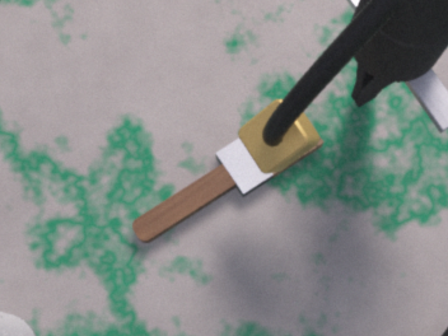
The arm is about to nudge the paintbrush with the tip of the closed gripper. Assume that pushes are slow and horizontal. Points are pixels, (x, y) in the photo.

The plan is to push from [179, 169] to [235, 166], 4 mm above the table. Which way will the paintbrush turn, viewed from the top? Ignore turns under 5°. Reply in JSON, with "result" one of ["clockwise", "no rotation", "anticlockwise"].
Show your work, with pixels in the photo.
In the photo, it goes mostly right.
The center of mass is at [235, 171].
The push's line passes through the center of mass.
Pushing right, through the center of mass, slides it with almost no turn.
Answer: {"result": "no rotation"}
